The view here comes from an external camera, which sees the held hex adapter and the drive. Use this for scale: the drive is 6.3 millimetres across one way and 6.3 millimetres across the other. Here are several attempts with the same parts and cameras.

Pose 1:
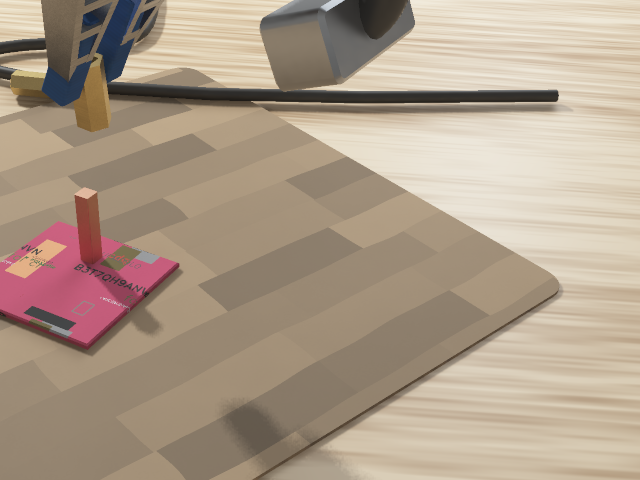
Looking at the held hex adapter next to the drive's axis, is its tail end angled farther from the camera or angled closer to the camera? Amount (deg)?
Closer, 8°
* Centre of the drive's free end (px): (85, 193)
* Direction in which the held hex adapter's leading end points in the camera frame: [-0.03, 0.73, 0.68]
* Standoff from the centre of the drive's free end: 31.4 mm

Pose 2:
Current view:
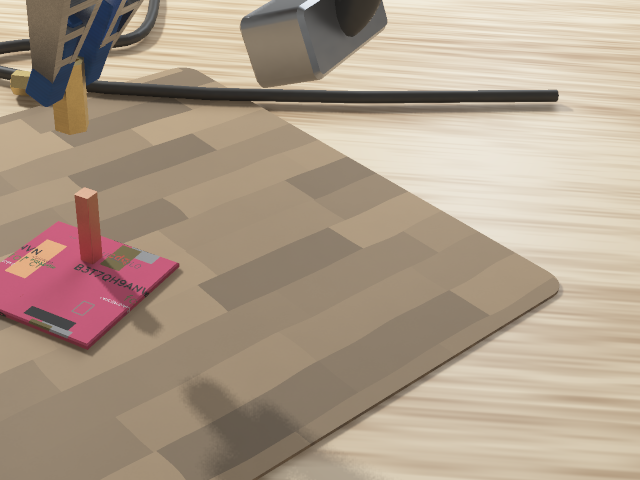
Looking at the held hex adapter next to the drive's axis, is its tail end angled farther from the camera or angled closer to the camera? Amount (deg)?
Farther, 1°
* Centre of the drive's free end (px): (85, 193)
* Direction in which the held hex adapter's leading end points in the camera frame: [-0.06, 0.84, 0.55]
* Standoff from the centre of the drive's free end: 27.0 mm

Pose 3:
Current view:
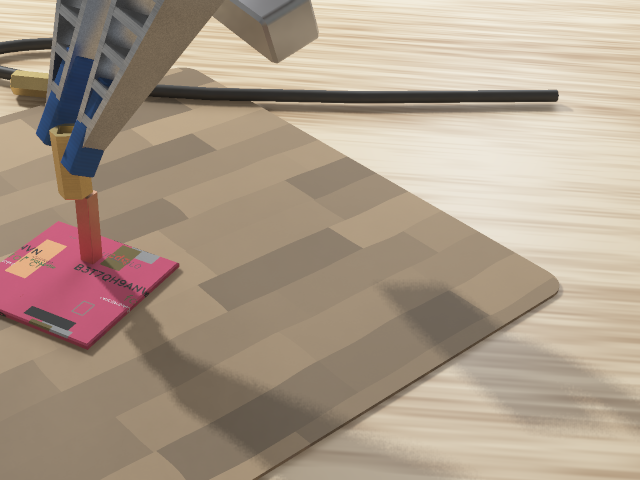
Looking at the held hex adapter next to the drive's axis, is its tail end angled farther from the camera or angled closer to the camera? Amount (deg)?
Farther, 3°
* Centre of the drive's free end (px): (85, 193)
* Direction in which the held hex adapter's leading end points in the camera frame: [-0.01, 0.86, 0.52]
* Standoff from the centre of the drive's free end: 0.6 mm

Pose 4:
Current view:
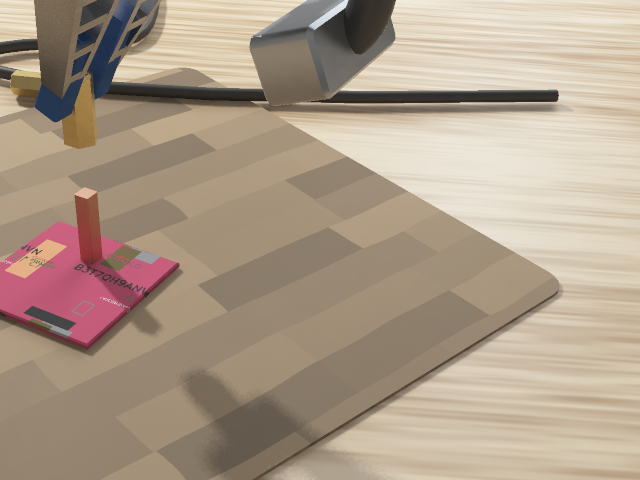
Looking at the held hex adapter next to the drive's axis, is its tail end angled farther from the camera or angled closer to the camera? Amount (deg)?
0°
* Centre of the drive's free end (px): (85, 193)
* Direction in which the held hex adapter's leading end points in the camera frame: [-0.06, 0.83, 0.55]
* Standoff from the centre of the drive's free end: 22.4 mm

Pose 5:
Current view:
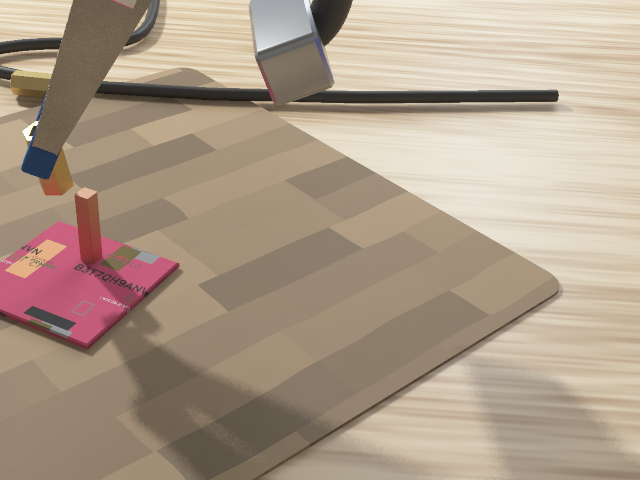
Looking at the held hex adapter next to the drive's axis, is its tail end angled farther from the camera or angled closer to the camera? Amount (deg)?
Closer, 8°
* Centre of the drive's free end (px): (85, 193)
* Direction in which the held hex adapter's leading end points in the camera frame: [0.05, 0.72, 0.69]
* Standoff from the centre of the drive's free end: 2.5 mm
